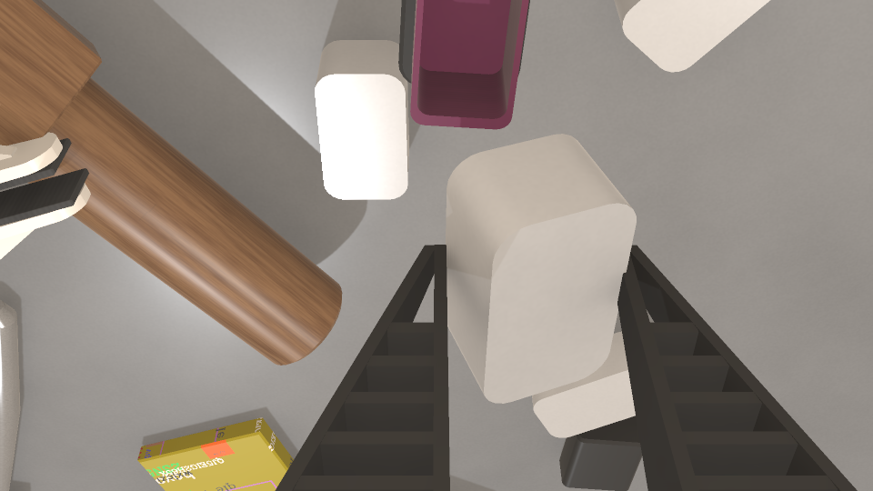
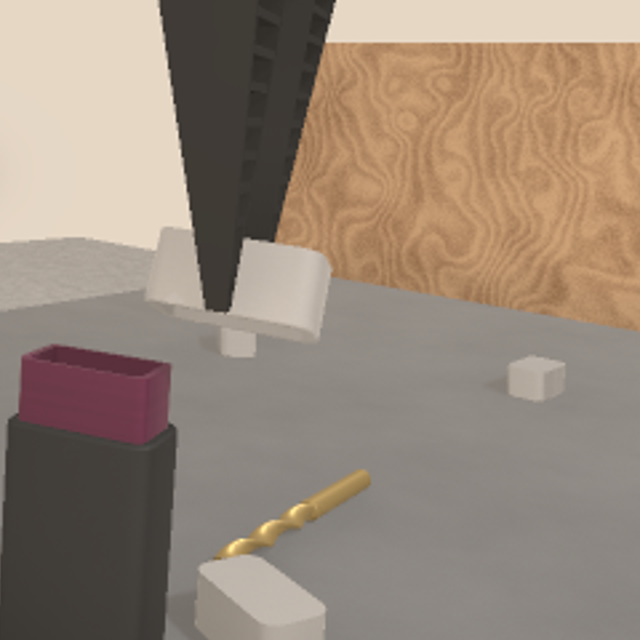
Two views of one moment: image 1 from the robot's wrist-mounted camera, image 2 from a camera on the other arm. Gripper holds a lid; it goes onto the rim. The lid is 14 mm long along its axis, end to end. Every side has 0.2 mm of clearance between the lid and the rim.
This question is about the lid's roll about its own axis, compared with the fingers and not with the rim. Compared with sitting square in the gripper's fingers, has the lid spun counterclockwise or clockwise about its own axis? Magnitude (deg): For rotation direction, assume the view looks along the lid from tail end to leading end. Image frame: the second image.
Clockwise, 1°
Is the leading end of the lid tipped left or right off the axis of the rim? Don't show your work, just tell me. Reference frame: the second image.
Left
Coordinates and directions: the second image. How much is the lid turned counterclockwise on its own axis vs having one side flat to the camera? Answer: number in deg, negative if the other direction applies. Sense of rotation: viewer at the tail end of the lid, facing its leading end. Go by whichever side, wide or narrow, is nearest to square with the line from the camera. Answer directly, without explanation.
-14
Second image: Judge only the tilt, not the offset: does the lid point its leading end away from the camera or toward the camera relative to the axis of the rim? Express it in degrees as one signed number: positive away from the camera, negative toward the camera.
-20
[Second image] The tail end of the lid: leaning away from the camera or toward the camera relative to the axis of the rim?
Away
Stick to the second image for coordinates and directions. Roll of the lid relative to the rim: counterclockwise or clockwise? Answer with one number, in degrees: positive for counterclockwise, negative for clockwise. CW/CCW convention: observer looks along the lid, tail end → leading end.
4
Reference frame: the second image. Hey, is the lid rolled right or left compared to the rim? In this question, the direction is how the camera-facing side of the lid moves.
Right
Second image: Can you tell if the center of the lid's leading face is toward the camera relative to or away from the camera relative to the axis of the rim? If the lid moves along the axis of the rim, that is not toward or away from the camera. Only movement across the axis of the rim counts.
Toward
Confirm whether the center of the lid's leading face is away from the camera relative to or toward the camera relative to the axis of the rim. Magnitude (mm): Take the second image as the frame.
Toward, 2.6 mm
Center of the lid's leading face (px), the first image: (508, 237)
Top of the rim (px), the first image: (469, 36)
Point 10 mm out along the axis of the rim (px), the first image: (471, 78)
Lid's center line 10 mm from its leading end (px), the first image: (541, 287)
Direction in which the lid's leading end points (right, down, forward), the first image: [-0.36, -0.64, 0.67]
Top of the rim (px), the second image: (96, 360)
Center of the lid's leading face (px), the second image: (231, 322)
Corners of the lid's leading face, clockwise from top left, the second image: (138, 297), (307, 328), (321, 346), (165, 316)
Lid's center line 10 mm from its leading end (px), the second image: (242, 271)
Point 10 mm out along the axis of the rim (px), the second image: (99, 309)
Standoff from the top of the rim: 9.6 mm
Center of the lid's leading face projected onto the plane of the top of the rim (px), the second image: (227, 372)
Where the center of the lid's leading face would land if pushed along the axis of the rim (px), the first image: (504, 193)
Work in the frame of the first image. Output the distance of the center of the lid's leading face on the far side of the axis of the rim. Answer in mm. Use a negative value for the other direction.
25.2
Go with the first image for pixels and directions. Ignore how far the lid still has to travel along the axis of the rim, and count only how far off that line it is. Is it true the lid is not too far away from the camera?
No
